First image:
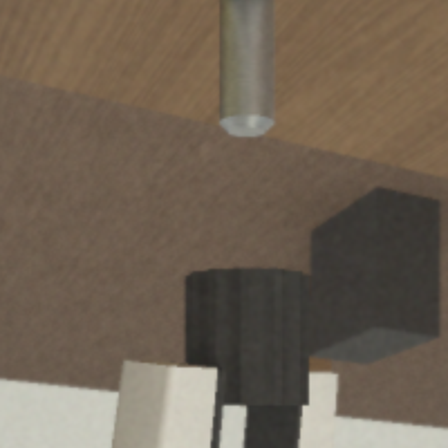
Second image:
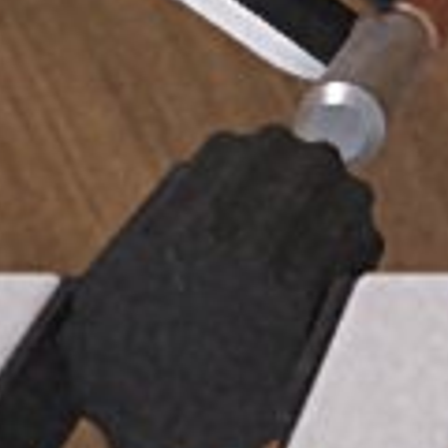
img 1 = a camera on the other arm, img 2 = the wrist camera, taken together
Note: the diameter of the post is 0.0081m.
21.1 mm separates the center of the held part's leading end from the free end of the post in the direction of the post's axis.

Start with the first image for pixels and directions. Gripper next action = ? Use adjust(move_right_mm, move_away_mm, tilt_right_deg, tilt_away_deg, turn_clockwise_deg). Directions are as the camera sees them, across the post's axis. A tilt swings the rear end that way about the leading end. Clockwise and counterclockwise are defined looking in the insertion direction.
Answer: adjust(0.0, 0.0, 0, 0, 0)
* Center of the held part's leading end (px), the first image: (247, 275)
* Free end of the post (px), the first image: (246, 132)
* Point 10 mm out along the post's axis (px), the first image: (246, 200)
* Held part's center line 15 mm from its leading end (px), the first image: (247, 377)
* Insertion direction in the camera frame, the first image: [0.00, -1.00, -0.02]
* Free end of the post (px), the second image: (336, 132)
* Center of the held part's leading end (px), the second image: (268, 234)
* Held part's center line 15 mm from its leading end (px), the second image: (206, 326)
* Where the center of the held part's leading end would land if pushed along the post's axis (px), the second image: (336, 132)
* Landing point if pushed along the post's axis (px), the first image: (246, 132)
